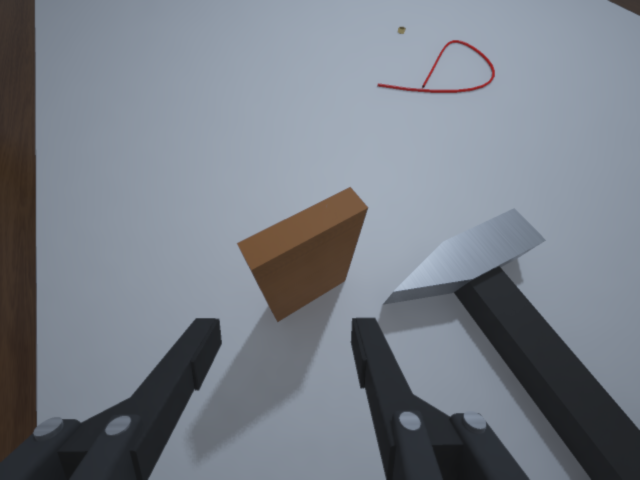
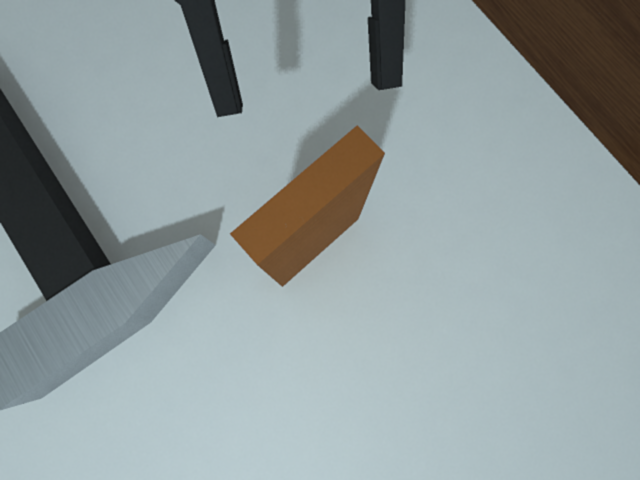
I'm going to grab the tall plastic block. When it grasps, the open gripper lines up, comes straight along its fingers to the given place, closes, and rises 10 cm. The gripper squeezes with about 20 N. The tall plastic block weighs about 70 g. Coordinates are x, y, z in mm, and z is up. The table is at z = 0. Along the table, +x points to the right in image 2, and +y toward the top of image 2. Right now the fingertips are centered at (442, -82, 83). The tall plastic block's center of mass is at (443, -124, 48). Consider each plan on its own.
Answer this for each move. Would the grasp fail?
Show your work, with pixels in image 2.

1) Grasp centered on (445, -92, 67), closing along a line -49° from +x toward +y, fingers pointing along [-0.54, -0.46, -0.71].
Open fingertips: (277, 98) and (357, 185)
Their height above the table: 67 mm
Way in: a finger hits the tall plastic block at (379, 168).
Answer: Yes

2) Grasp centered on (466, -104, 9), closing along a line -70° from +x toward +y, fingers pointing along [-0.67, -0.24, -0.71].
Open fingertips: (337, 162) and (370, 247)
Their height above the table: 9 mm
Way in: clear.
The fingers overlap it by 7 mm from their tips.
They meet a corner or a slope.
That's too steep for friction to hold.
Answer: Yes

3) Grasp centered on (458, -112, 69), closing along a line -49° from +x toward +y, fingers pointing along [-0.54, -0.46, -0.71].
Open fingertips: (306, 137) and (391, 230)
Their height above the table: 69 mm
Way in: clear.
The fingers overlap it by 19 mm from their tips.
Width at the pads: 13 mm
Once gripped, the pads press on it head-on.
Weight: about 70 g
Center of mass: (311, 224)
The pads can hold that.
Answer: No
